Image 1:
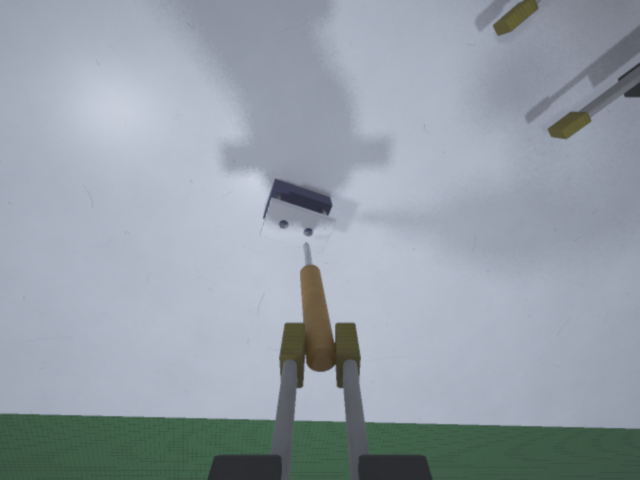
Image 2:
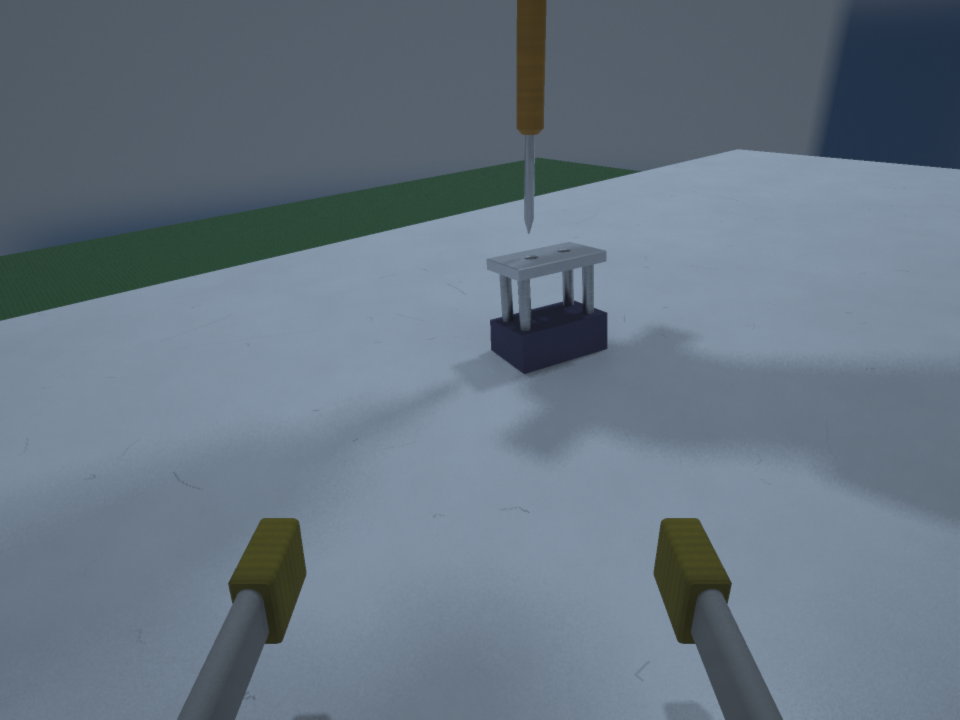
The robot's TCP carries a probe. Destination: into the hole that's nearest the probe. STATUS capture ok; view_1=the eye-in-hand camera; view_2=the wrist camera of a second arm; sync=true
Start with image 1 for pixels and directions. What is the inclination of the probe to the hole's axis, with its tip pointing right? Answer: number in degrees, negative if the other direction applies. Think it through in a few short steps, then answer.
Tip at [305, 242]
50 mm back along its center line: [311, 282]
If it were straight, that would be at [309, 290]
The difference has a component of 2.8 px right
At about 2.09 px/mm, that's 2.8 / 2.09 = 1.3 mm
Its tail end leans asin(1.3 / 50) = 1° that way, so its tip points left
So: -1
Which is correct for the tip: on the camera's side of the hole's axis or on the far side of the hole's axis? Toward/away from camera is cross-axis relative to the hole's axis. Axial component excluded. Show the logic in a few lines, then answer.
Image 1: tip at [305, 242], hole at [308, 232]
Image 2: tip at [528, 233], hole at [531, 257]
Let g be the gap along the axis, d the offset away from image 1's camera, and s the offset to the right in image 1
s ≈ -2.2 mm
In image 1 it looks 6.0 mm out along the axis: 0.44 g + 0.9 d + 0.01 s = 6.0
In image 2 it looks 9.7 mm out along the axis: 0.97 g + 0.13 d - 0.19 s = 9.7
Solving: g = 9.3 mm, d = 2.2 mm
So: Far side
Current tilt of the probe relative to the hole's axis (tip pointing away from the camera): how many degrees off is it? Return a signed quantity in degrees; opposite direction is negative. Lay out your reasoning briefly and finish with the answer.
If it were straight, the probe would be seen about 28° from end-on
It's seen about 23° from end-on
Its tail end leans 28 - 23 = 5° towards the camera, so its tip points away from the camera
So: 5
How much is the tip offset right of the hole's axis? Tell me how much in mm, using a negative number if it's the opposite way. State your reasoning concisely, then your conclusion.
Tip at [305, 242], hole at [308, 232]
Gap along the axis ≈ 9.3 mm
Pushed straight in, it lands at [305, 235]
Its miss has a component of 3.4 px left
Scale that way ≈ 1.56 px/mm
Offset = 3.4 / 1.56 = 2.2 mm
So: -2.2
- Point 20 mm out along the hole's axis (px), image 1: [309, 247]
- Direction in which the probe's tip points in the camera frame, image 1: [-0.09, -0.38, 0.92]
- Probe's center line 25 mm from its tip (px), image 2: [529, 171]
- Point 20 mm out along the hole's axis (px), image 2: [528, 208]
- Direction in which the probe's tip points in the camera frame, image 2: [0.02, 0.89, 0.45]
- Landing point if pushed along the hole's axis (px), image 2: [529, 255]
